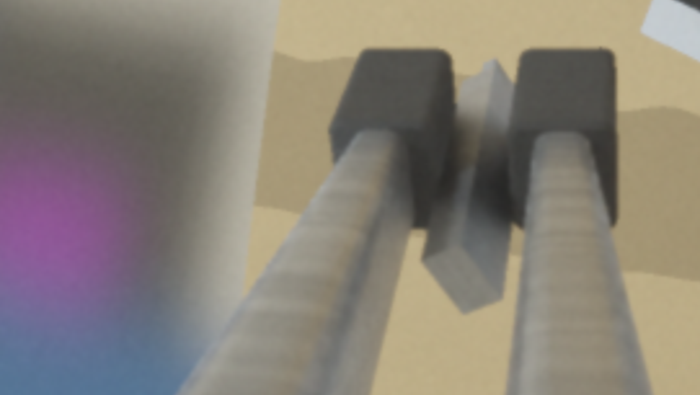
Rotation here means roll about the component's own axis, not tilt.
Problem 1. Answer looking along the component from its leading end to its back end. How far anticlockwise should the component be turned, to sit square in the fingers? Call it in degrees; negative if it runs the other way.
28.0
